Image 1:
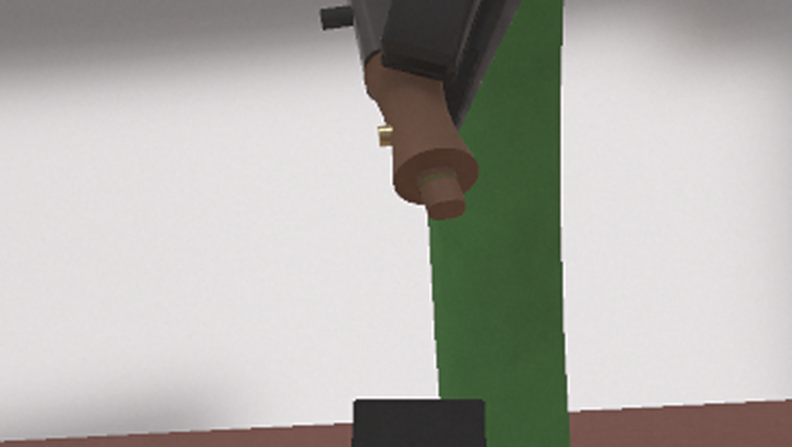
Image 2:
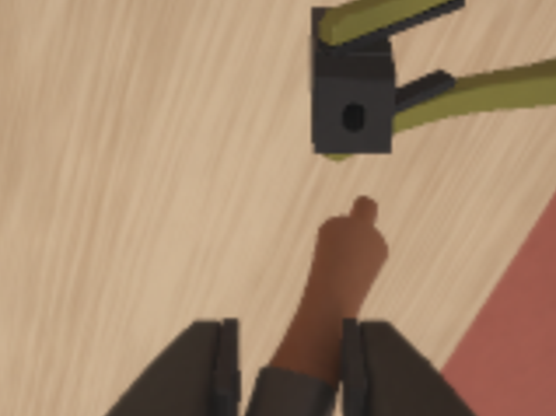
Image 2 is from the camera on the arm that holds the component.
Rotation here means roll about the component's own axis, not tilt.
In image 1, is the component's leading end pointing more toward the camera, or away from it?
toward
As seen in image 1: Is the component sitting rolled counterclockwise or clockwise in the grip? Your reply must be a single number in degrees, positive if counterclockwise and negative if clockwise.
-2
